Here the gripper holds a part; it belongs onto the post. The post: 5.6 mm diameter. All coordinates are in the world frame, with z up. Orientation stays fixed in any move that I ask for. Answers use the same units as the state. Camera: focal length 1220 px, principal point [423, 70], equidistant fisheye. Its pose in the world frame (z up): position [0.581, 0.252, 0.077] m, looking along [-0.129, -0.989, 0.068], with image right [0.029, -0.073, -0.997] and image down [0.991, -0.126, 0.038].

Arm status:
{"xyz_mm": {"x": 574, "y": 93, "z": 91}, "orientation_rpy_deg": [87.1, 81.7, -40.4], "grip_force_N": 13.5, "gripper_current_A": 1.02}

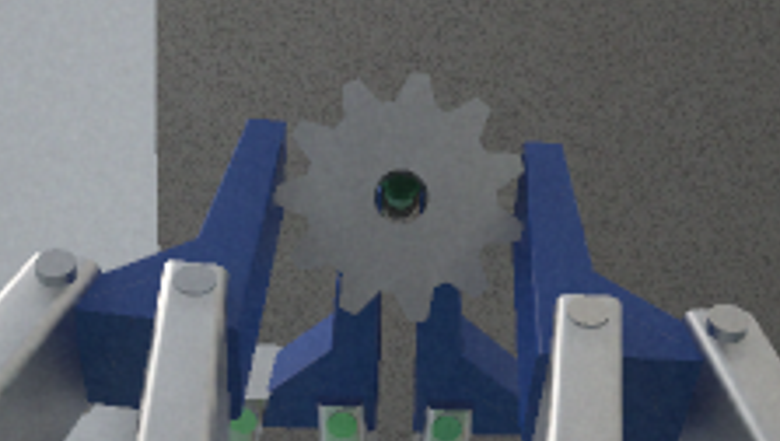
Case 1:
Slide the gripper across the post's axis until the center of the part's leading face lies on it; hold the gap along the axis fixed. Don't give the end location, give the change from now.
{"x": -3, "y": 0, "z": 0}
